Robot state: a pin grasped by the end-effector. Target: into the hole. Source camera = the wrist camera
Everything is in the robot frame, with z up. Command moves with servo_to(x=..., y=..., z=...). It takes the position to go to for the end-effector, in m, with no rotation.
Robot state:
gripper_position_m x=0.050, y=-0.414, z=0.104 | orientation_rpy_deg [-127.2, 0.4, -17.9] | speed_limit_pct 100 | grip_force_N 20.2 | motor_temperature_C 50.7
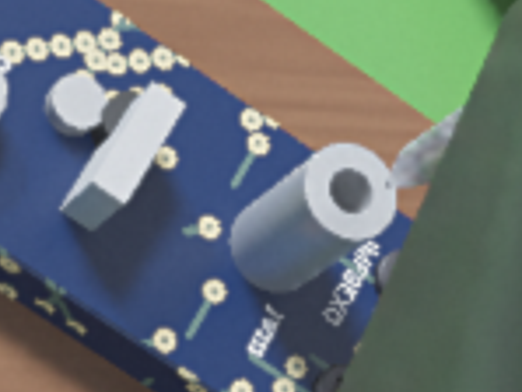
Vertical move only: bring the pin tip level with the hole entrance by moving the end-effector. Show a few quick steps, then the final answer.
Now at x=0.050, y=-0.414, z=0.104
Move by x=0.000, y=0.000, z=-0.002
x: 0.050 + 0.000 = 0.050
y: -0.414 + 0.000 = -0.414
z: 0.104 - 0.002 = 0.102
Answer: servo_to(x=0.050, y=-0.414, z=0.102)
